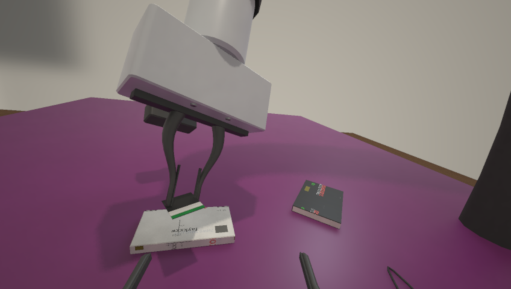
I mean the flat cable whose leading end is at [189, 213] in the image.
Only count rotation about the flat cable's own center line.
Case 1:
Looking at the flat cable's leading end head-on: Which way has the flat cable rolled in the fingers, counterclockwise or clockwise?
Counterclockwise

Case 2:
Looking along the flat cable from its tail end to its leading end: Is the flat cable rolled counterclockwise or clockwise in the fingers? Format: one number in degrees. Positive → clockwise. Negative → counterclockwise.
22

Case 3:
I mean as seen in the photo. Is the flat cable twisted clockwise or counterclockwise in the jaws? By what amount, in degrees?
22° counterclockwise

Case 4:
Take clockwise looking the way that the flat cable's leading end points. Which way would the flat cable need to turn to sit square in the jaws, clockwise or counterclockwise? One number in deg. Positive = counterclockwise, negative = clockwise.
22
